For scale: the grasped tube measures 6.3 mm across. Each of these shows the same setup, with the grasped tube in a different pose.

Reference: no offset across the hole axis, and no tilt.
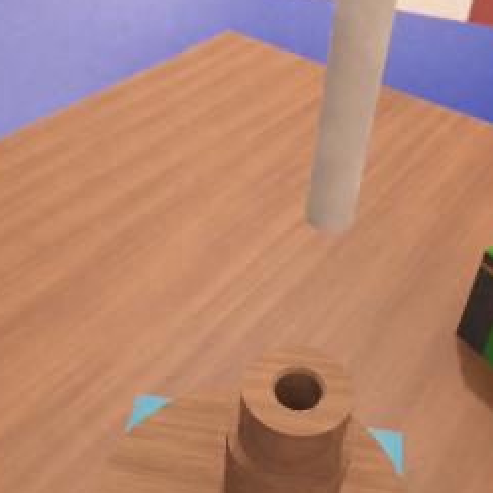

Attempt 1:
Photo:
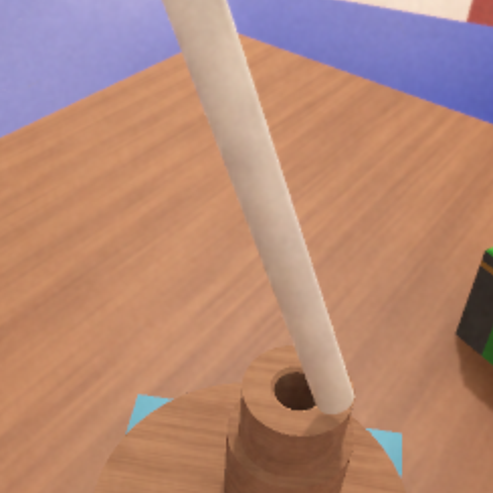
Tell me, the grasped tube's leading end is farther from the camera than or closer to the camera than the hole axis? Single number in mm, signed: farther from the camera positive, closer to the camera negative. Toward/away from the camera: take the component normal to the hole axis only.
-3.7
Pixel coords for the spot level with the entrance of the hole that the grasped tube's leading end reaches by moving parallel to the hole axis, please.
[331, 413]
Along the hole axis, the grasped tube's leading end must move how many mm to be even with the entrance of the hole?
4.1 mm

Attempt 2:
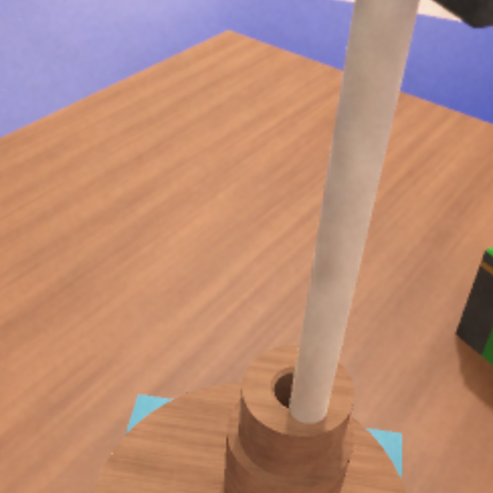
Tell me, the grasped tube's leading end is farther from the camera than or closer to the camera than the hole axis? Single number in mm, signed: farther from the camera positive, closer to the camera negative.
-3.7
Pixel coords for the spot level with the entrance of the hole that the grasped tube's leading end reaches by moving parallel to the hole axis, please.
[308, 408]
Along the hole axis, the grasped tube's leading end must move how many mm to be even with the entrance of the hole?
0.2 mm

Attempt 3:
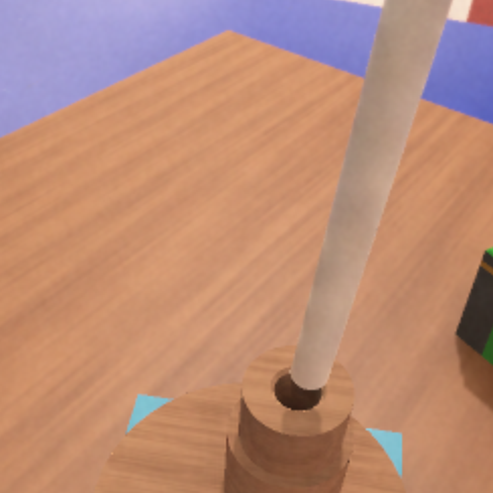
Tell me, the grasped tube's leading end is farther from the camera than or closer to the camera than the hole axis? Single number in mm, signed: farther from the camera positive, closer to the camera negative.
-1.0
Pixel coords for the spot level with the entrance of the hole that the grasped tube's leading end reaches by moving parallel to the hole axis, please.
[305, 394]
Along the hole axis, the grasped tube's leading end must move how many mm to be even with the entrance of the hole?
5.7 mm

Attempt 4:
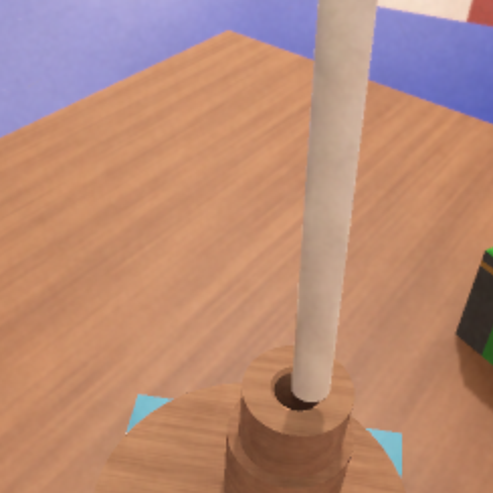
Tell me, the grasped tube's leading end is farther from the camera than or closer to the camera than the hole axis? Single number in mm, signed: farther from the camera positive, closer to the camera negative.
-2.5
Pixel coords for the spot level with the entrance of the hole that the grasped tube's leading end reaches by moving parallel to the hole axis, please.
[307, 402]
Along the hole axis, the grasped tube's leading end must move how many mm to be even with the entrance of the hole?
4.0 mm

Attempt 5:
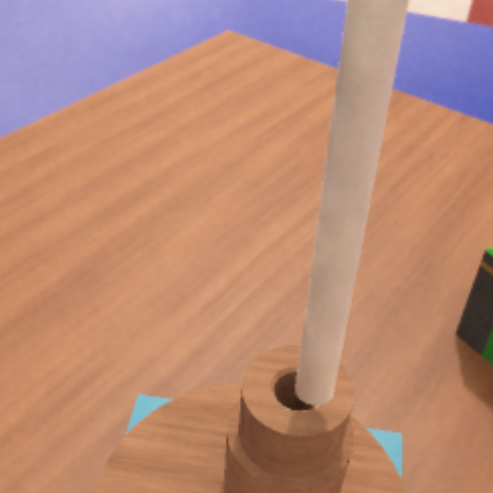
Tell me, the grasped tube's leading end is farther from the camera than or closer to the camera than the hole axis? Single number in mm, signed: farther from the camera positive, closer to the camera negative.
-3.1
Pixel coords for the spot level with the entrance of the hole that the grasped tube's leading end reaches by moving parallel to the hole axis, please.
[311, 405]
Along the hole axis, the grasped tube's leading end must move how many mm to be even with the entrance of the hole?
4.3 mm

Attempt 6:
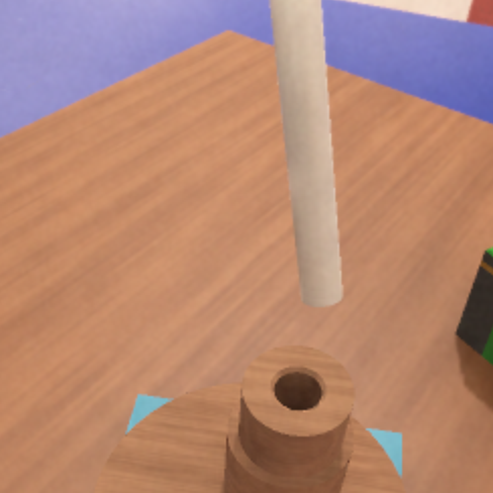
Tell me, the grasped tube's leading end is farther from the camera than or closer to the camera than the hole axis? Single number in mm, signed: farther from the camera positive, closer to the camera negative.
1.8
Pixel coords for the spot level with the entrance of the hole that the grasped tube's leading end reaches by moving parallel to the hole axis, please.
[306, 381]
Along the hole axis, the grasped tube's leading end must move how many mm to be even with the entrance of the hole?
20.6 mm
